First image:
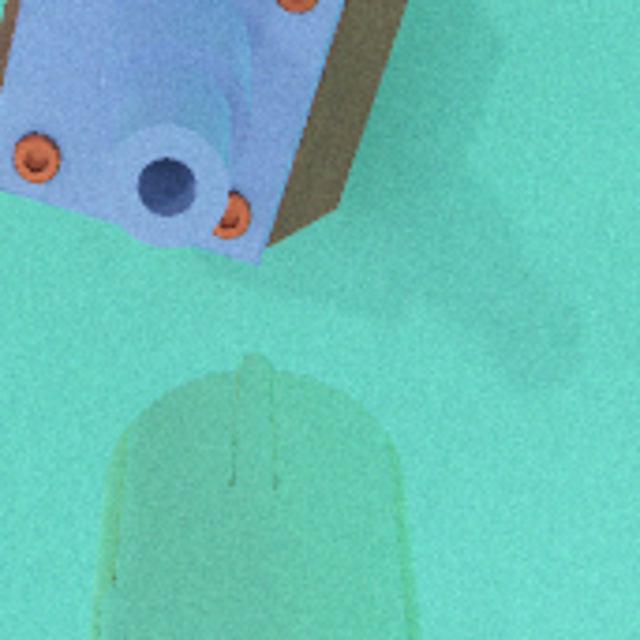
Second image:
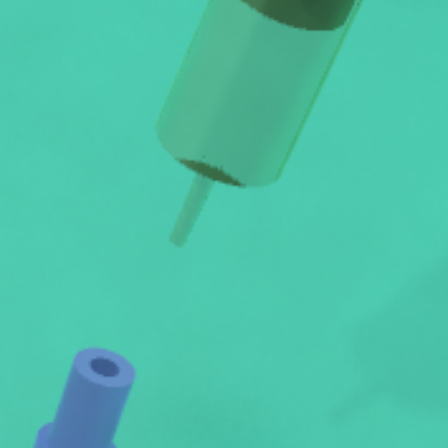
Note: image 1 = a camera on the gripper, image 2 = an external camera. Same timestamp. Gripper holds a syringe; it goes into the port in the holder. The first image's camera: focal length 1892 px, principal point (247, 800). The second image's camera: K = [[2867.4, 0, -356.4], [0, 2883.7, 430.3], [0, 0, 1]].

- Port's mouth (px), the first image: (167, 187)
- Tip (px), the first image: (254, 367)
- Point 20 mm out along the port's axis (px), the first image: (159, 273)
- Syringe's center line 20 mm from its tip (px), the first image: (254, 498)
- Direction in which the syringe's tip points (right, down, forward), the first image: [0.00, -0.68, 0.74]
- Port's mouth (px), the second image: (104, 367)
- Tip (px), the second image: (176, 241)
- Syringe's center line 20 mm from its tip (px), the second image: (217, 150)
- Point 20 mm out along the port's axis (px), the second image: (135, 278)
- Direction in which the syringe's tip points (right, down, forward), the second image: [-0.25, 0.75, 0.61]
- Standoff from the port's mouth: 2.43 cm
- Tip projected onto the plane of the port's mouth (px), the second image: (138, 349)
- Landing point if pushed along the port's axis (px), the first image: (253, 255)

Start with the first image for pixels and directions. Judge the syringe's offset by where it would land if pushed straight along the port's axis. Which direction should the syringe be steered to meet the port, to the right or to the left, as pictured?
It should be steered to the left.

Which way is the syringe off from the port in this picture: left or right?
right

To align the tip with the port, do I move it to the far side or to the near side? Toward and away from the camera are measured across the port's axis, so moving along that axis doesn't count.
Near side

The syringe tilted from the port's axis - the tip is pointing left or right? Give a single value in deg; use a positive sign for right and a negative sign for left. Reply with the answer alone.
0

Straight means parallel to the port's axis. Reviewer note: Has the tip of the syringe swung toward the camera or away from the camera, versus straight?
The tip has swung 4° toward the camera.

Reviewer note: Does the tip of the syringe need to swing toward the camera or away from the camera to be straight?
The tip needs to swing 4° away from the camera.

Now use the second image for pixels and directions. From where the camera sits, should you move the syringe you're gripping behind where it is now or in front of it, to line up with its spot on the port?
In front
